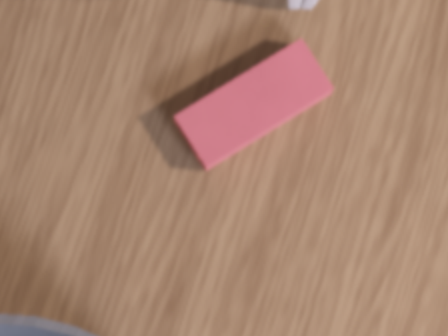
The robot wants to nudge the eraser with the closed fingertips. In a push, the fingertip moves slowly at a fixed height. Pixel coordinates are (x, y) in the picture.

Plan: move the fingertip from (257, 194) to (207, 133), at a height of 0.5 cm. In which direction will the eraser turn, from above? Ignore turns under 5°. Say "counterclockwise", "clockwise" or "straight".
clockwise
